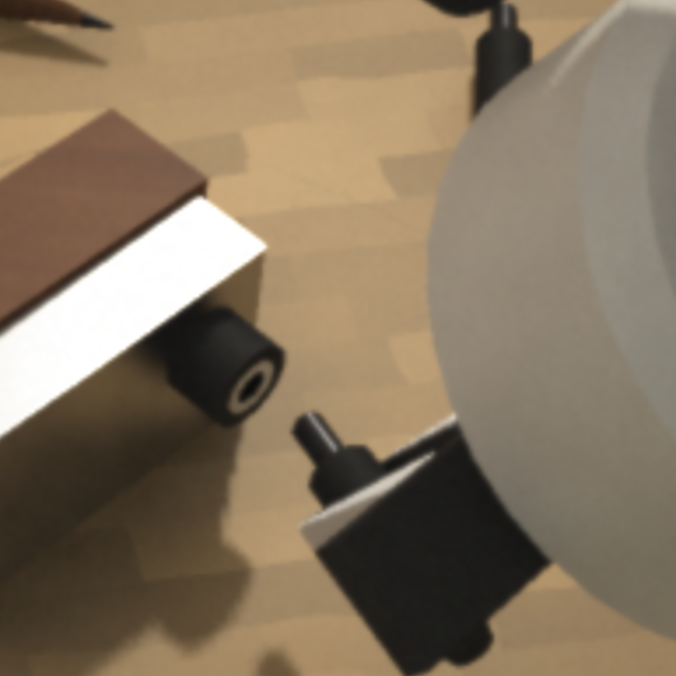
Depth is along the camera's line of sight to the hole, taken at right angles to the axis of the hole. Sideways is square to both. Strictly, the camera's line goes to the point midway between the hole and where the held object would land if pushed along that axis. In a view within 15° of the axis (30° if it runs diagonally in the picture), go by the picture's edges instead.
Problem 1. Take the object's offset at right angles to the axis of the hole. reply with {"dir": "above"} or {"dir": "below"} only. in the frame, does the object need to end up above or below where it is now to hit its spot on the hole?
{"dir": "below"}

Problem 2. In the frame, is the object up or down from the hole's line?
It's up from the line in the frame.

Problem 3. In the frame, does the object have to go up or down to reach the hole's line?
It has to go down in the frame.

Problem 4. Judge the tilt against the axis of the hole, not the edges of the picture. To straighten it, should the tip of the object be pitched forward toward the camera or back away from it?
The tip should be pitched forward toward the camera.

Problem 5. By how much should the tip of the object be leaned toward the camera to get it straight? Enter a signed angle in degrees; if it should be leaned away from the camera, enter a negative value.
14°

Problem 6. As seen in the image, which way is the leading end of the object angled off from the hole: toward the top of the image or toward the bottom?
top

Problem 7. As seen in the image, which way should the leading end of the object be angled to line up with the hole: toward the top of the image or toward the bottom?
bottom

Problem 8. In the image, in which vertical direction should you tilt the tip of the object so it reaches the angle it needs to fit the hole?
Down
